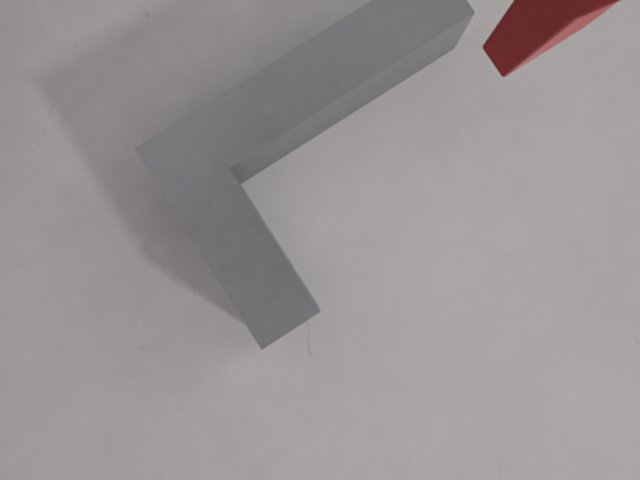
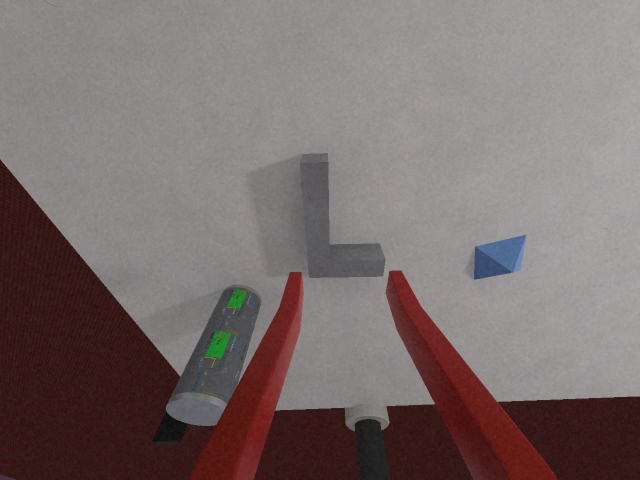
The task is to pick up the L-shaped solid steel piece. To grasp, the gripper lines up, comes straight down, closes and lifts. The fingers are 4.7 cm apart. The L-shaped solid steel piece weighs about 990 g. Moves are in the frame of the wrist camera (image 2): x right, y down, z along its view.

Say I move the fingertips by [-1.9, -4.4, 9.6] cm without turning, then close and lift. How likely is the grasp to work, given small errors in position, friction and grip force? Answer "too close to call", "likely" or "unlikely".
too close to call
